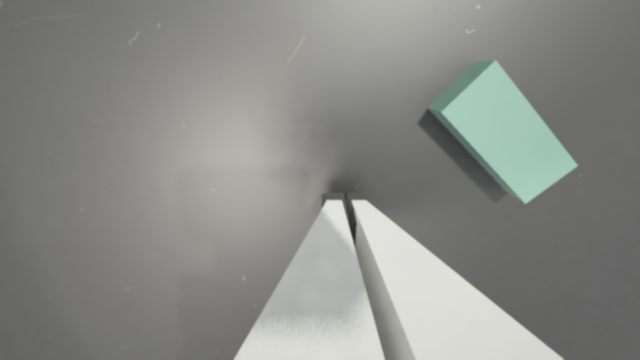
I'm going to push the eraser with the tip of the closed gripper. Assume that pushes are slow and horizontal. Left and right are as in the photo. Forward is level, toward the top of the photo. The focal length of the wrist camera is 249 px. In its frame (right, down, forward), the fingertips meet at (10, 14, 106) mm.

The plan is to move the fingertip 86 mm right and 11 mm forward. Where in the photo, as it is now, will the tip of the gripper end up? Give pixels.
(557, 190)

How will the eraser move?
It slides, and turns counterclockwise by about 30° (seen from above).
